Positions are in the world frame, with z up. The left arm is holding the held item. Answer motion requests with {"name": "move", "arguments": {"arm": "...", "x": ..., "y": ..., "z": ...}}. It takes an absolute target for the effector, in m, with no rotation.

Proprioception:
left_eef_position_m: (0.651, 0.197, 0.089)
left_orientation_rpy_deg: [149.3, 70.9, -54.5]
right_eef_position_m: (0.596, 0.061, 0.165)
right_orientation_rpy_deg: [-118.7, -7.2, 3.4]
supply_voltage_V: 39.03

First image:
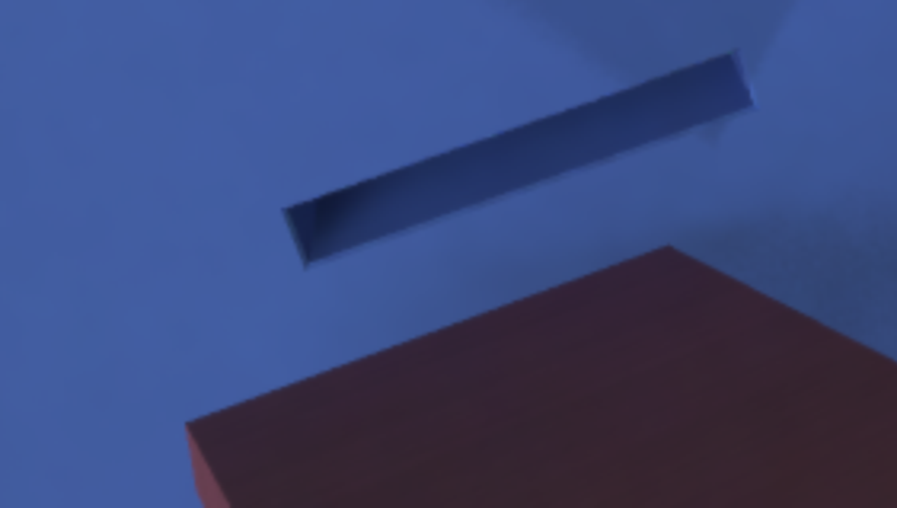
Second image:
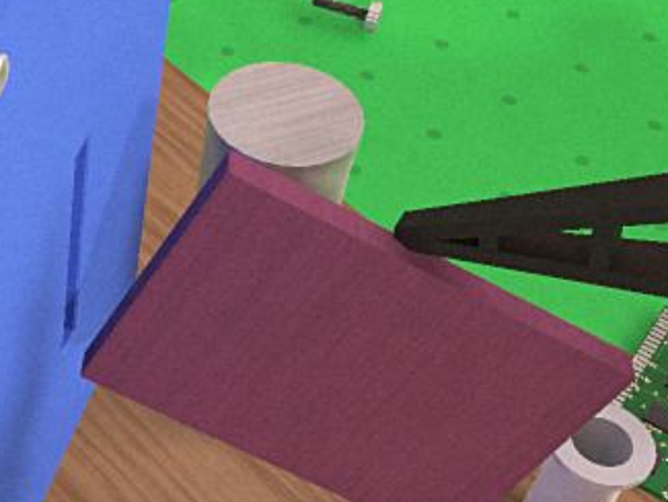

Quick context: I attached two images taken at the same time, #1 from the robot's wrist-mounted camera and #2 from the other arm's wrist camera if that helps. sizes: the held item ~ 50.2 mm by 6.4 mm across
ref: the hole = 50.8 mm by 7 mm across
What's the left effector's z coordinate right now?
0.089
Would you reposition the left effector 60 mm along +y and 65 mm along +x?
{"name": "move", "arguments": {"arm": "left", "x": 0.716, "y": 0.257, "z": 0.089}}
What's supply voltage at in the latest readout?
39.03 V
